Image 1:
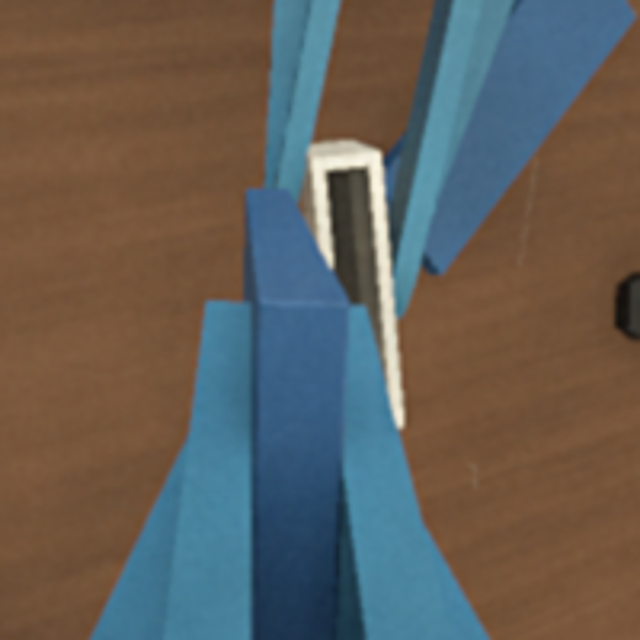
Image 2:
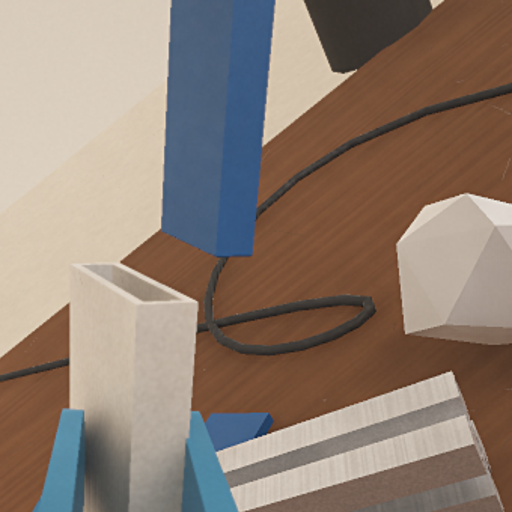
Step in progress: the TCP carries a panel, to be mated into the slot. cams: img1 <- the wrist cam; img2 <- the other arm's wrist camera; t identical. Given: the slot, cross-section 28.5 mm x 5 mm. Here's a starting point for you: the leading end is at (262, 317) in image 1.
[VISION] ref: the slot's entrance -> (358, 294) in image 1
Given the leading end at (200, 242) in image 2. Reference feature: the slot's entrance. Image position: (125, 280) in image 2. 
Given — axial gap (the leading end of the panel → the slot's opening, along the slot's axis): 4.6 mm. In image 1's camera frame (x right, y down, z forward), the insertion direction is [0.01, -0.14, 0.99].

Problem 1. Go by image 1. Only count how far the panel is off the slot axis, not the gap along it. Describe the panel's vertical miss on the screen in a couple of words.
Too far down
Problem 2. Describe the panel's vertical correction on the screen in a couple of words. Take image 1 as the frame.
Move it up
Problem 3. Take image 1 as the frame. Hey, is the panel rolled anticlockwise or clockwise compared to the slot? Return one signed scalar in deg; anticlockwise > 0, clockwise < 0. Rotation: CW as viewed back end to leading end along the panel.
-7
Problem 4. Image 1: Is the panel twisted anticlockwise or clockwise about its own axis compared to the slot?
Clockwise
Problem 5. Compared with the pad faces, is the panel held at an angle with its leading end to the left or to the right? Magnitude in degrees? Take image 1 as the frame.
0 deg
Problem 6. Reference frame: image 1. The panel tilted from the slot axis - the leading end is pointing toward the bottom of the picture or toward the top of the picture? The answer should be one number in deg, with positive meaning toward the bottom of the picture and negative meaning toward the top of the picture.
0
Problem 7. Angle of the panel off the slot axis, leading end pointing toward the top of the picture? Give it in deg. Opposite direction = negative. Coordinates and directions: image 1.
0
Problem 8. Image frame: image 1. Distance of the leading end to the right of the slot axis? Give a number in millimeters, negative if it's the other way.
-11
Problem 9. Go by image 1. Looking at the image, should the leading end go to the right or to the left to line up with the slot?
Right
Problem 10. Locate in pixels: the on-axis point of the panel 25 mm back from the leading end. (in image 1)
(267, 355)
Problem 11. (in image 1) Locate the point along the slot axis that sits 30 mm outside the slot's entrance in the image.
(382, 335)
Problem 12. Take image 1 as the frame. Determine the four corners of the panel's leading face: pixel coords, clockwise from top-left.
(245, 187), (287, 189), (279, 443), (238, 442)
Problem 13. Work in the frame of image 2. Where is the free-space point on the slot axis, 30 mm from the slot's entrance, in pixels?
(133, 23)
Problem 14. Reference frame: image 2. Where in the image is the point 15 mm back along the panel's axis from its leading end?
(208, 122)
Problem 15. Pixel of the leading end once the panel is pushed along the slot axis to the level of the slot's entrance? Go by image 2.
(198, 276)
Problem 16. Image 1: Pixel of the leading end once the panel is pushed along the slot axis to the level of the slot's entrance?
(262, 311)
